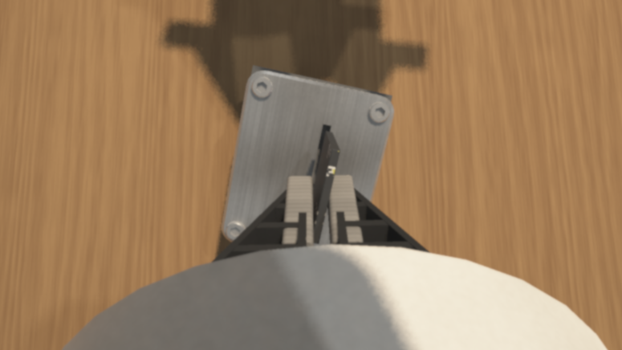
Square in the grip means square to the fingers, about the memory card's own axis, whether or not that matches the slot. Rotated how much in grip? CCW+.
-13°
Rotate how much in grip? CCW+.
+13°
